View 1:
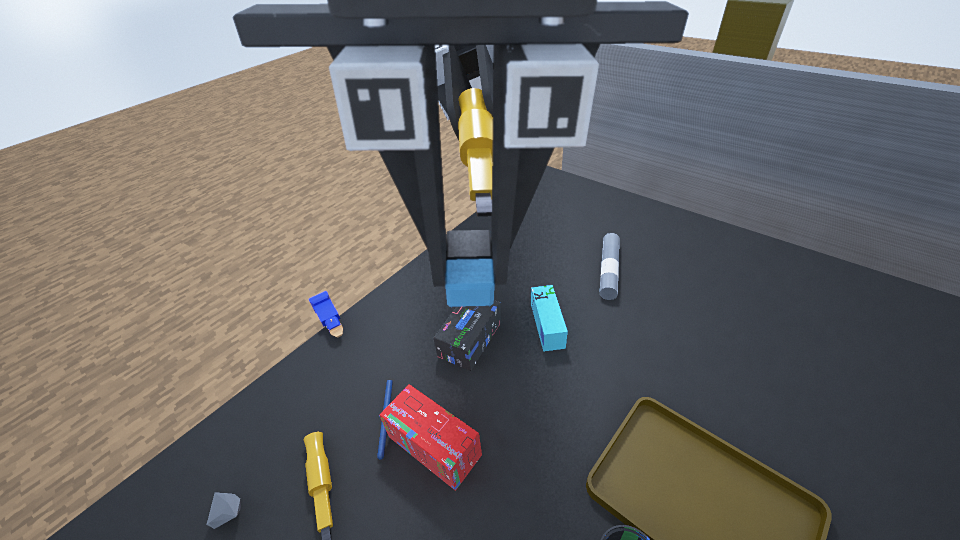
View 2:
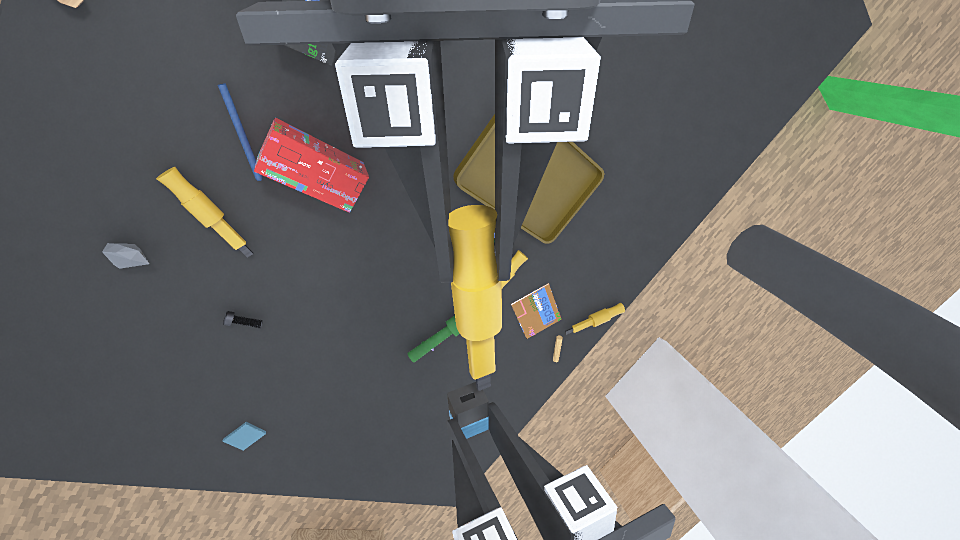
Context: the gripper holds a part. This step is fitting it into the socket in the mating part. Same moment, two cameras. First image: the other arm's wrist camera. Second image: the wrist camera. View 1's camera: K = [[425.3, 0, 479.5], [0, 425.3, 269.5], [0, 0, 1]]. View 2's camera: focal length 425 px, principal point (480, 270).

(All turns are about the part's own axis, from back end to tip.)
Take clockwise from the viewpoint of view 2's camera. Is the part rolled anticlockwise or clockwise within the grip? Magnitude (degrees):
22° anticlockwise
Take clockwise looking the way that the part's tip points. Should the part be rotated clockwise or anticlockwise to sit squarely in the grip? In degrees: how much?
22° clockwise
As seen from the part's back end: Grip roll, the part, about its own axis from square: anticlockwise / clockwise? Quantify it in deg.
22° anticlockwise
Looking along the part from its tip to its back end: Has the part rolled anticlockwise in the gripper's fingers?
no
